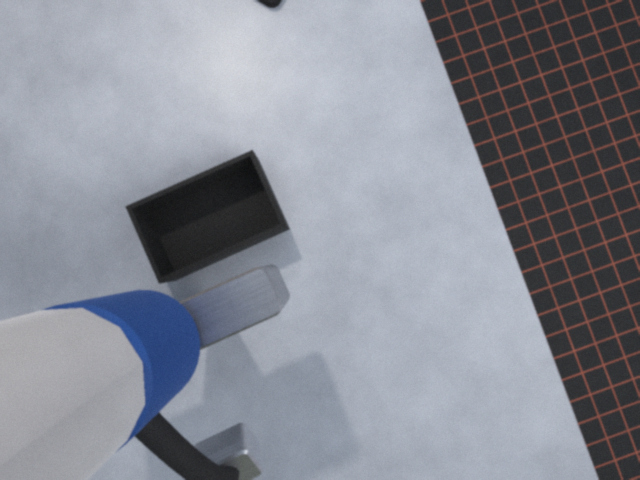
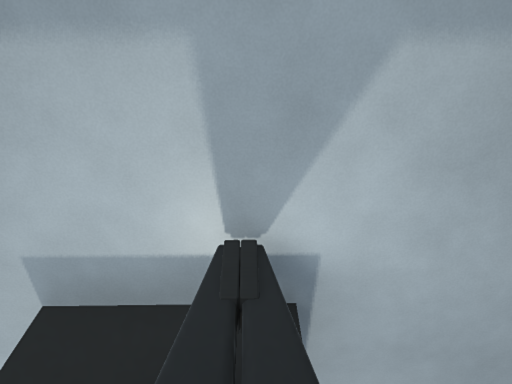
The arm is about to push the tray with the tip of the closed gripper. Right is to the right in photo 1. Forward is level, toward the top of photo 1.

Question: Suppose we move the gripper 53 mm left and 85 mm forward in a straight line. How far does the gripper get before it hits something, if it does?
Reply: About 31 mm
